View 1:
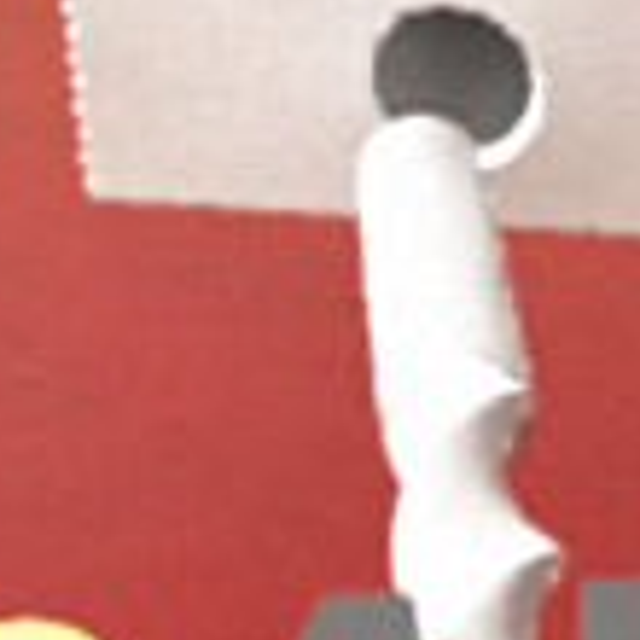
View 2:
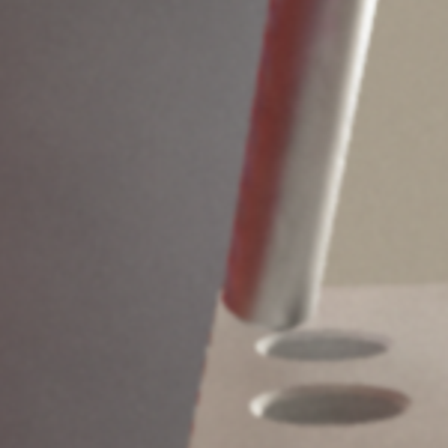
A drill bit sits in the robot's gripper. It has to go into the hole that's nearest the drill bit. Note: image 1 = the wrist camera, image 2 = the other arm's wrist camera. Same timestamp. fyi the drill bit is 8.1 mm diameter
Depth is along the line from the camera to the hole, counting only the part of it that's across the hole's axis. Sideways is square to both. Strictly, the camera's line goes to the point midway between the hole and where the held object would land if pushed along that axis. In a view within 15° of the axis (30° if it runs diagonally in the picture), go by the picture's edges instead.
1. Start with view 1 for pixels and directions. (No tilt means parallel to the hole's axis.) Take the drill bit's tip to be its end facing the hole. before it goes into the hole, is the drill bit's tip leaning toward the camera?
no
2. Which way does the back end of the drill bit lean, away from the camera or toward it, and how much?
Toward the camera, 16.1 degrees.
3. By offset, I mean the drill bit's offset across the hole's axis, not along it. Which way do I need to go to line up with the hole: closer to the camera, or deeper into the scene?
Closer to the camera.
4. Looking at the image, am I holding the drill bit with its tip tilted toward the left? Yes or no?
Yes
